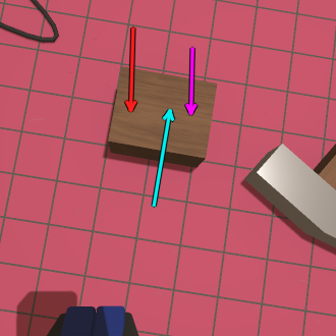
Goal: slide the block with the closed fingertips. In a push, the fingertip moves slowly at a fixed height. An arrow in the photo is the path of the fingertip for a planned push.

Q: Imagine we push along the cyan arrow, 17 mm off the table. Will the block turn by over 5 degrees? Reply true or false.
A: true
